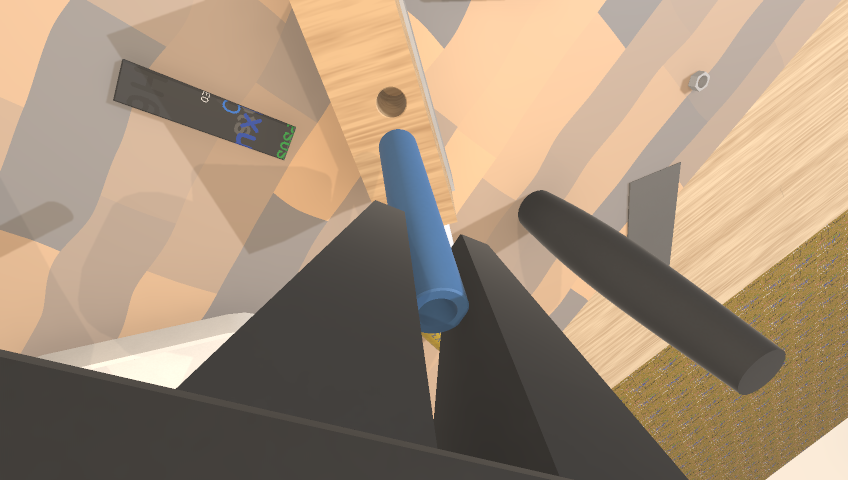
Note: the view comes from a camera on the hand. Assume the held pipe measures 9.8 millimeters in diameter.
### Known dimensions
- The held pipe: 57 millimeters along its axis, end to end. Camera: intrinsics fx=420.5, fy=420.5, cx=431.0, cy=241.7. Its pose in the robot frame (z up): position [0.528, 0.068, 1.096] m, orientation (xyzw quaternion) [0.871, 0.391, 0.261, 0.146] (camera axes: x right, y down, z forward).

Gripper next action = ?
Swing the held pipe's rear end 7 degrees left and 3 degrees closer to the camera, pivoting on its tip. Move the held pipe 2.9 mm left and 0.7 mm farther from the camera. Then push it straight in.

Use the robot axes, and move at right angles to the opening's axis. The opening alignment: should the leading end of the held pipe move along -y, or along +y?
-y

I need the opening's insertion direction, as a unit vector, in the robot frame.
[0.10, 0.29, -0.95]

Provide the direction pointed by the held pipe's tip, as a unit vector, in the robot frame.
[-0.02, 0.23, -0.97]

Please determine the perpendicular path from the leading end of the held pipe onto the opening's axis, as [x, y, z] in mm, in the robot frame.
[-1.4, -2.5, -0.9]
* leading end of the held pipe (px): x=398, y=147
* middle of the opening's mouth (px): x=391, y=102
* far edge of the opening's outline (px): x=390, y=117
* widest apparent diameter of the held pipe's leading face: 38 px
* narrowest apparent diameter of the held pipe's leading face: 35 px
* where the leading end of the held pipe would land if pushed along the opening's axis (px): x=400, y=101
